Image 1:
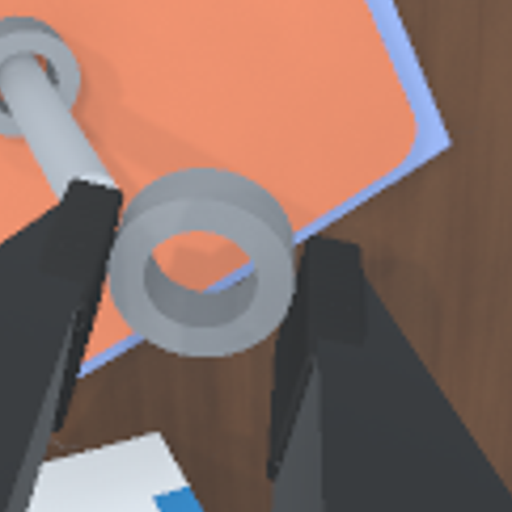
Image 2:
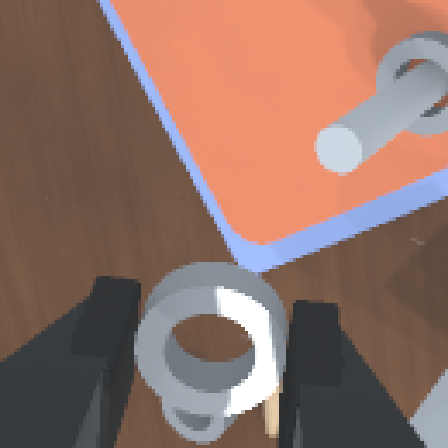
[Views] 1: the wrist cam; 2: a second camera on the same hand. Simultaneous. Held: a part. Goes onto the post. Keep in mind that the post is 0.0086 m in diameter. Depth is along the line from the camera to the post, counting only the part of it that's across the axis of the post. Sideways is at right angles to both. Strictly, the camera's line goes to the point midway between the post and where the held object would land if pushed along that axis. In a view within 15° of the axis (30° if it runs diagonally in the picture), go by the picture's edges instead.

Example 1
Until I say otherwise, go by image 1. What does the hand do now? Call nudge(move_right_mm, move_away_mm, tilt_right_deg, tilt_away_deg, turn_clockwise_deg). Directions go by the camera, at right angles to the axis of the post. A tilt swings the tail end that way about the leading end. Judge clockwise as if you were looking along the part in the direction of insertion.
nudge(-9.2, 11.4, 21, 15, 0)
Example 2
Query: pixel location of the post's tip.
(90, 199)
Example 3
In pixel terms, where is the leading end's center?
(206, 245)
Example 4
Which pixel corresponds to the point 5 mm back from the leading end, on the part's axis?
(202, 267)
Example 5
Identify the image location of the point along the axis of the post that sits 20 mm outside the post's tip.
(132, 268)
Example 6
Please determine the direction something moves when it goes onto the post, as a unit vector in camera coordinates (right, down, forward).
[-0.36, -0.31, 0.88]
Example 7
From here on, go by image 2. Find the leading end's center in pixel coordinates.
(214, 325)
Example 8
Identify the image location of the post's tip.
(338, 149)
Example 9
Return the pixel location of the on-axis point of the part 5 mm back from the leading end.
(212, 342)
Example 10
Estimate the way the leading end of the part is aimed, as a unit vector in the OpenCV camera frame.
[0.07, -0.28, 0.96]
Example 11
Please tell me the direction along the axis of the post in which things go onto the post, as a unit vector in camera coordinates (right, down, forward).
[0.49, -0.25, 0.83]
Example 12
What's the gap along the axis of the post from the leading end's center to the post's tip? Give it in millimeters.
39.2 mm
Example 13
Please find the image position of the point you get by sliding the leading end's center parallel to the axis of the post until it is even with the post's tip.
(328, 227)
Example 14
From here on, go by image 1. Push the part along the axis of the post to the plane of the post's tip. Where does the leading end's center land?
(108, 109)
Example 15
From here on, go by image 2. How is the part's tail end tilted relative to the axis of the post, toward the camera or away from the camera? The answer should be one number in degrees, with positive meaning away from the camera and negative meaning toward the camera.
-19
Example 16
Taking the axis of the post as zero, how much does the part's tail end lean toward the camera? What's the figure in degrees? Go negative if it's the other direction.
+19
